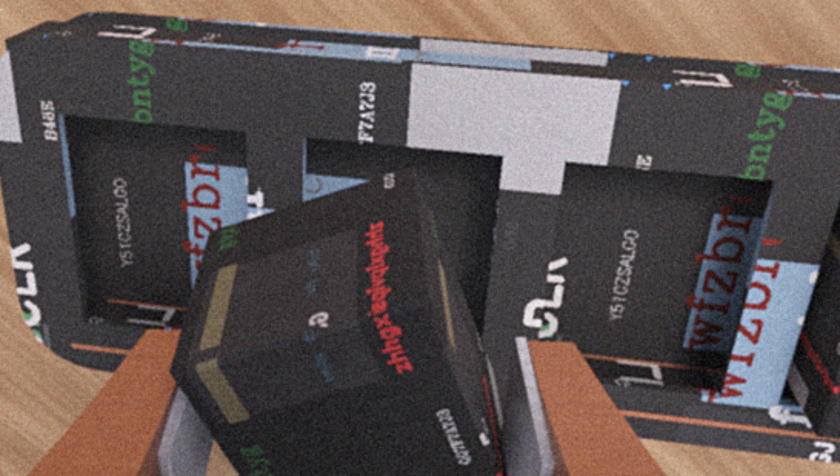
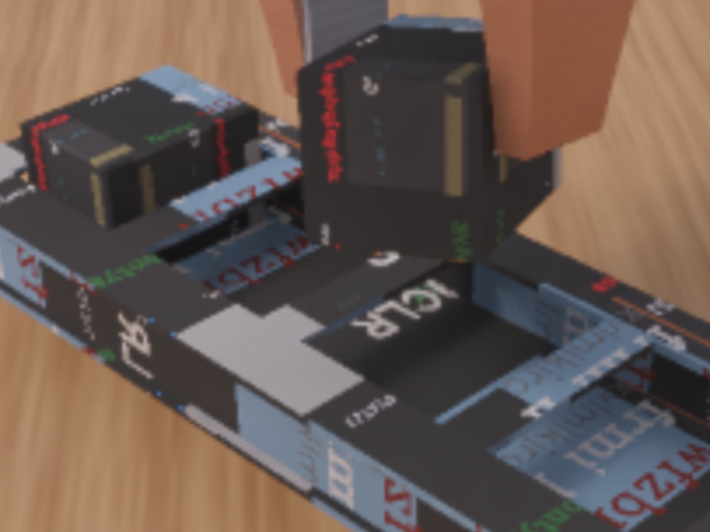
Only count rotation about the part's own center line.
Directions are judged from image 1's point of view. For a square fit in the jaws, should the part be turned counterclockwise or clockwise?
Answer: Clockwise
